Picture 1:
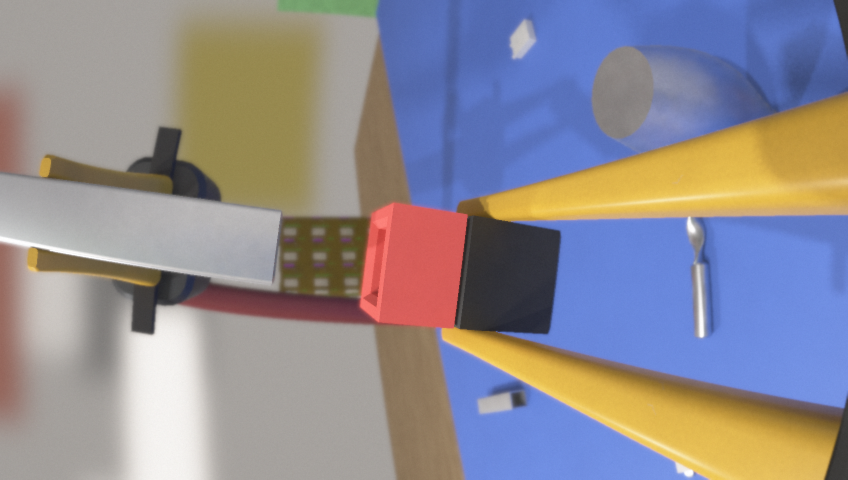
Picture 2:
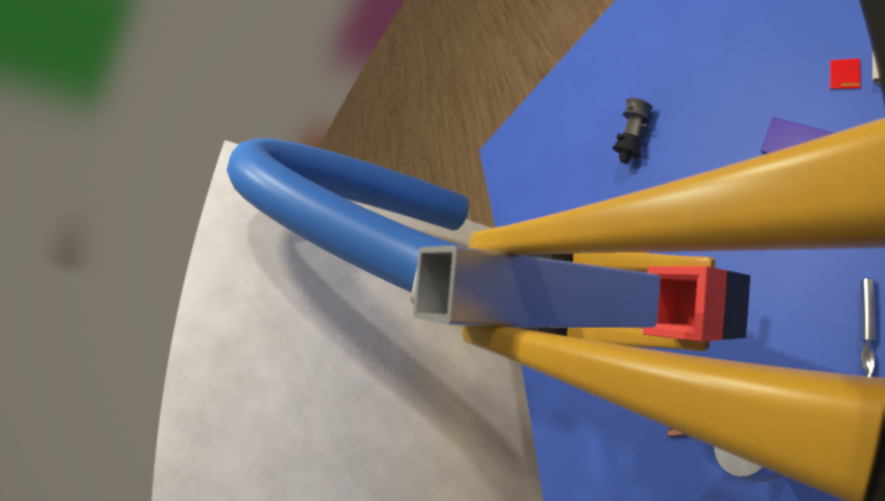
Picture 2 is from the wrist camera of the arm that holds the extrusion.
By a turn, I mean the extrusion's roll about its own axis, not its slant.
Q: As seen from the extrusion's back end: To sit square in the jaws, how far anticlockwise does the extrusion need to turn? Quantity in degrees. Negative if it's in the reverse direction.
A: 0
